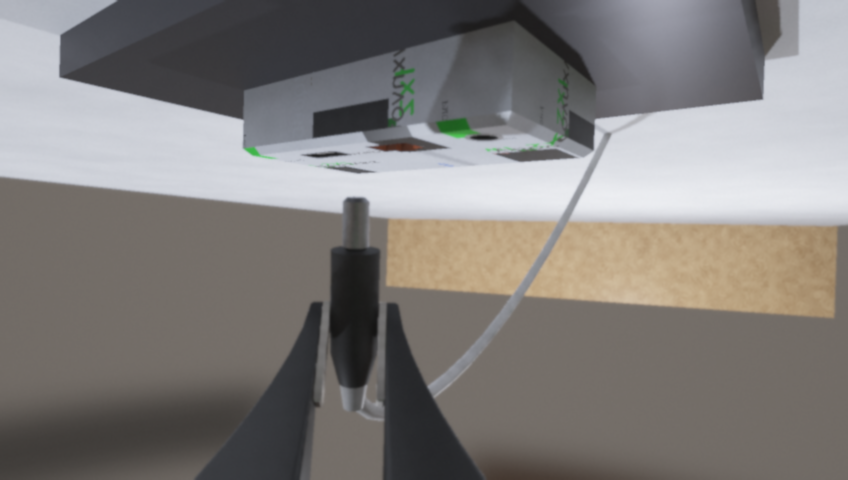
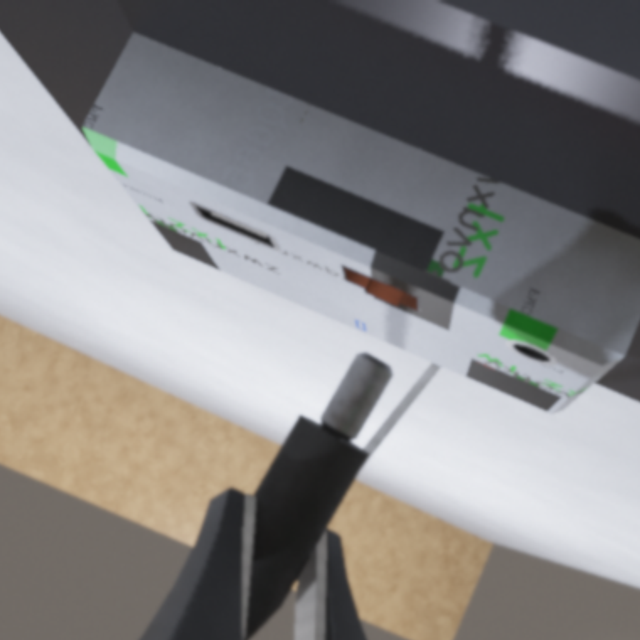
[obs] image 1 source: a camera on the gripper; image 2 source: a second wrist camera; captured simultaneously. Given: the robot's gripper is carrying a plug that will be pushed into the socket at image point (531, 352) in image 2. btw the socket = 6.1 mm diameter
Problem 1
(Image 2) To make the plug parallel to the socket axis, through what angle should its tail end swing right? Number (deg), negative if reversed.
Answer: 6
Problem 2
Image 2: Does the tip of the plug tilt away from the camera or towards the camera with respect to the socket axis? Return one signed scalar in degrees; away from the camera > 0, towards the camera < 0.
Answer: -8
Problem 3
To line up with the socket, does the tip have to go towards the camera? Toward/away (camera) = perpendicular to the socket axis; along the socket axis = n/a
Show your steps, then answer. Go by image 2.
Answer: Image 2: tip at (378, 358), socket at (531, 352)
Image 1: tip at (356, 197), socket at (484, 137)
Let g be the gap along the axis, d the offset away from image 2's camera, and s the offset to the right in image 2
s ≈ -18.8 mm
In image 2 it looks 8.1 mm out along the axis: 0.96 g + 0.26 d + 0.02 s = 8.1
In image 1 it looks -25.5 mm across the axis (right is positive): 0.47 d + 0.88 s = -25.5
Solving: g = 14.0 mm, d = -19.1 mm
Final answer: no
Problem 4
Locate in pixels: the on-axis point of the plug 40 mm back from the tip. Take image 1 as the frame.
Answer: (353, 380)
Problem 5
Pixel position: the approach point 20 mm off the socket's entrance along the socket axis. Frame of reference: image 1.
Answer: (481, 231)
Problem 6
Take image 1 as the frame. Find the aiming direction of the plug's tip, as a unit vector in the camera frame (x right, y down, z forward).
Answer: [0.04, -0.98, -0.18]
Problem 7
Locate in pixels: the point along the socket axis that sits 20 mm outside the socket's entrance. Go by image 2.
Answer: (478, 474)
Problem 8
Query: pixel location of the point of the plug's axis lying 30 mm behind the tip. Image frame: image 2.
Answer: (259, 564)
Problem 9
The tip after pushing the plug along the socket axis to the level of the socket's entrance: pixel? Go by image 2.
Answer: (422, 263)
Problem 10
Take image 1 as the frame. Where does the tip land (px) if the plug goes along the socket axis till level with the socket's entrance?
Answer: (358, 129)
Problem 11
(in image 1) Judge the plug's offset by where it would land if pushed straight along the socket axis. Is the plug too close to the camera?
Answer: Yes.
